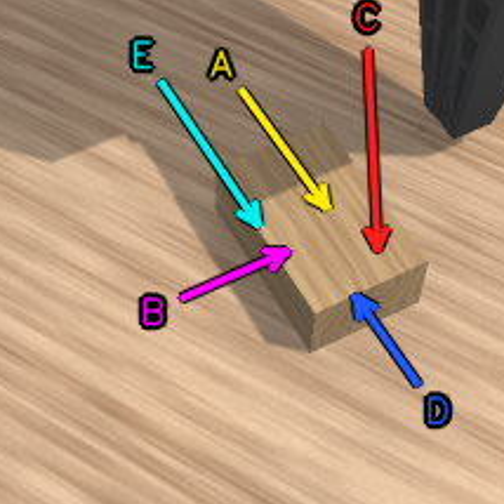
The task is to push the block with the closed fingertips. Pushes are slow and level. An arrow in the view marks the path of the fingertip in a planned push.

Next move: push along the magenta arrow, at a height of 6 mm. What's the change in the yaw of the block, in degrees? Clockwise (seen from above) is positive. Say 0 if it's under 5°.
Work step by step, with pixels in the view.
The push goes from (182, 297) to (286, 252).
In the view, it goes mostly right.
The center of mass is at (317, 234).
The push's line passes through the center of mass.
Pushing right, through the center of mass, slides it with almost no turn.
Answer: 0
